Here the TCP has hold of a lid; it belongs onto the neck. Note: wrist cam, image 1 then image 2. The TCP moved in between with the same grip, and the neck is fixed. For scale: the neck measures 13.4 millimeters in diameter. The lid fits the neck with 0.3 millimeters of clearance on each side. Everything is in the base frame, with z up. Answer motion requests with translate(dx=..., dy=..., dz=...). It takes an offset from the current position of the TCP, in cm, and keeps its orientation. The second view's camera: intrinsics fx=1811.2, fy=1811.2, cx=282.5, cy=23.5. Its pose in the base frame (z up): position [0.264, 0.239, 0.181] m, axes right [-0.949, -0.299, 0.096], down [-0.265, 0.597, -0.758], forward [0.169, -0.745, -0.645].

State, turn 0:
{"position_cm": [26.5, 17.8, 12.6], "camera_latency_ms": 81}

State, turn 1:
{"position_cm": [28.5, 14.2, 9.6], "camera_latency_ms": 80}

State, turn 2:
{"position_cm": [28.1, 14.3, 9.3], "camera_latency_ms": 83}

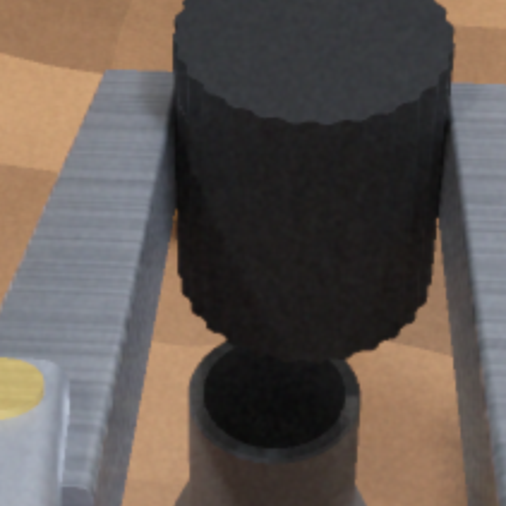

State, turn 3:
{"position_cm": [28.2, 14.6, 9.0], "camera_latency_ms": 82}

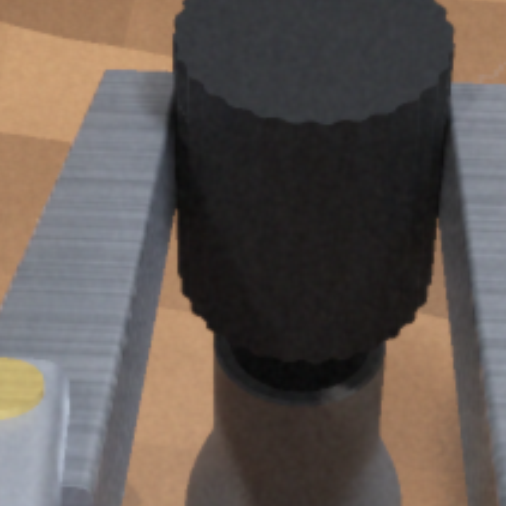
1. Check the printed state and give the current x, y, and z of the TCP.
[28.2, 14.6, 9.0]

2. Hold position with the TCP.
translate(dx=0.0, dy=0.0, dz=0.0)

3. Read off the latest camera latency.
82 ms
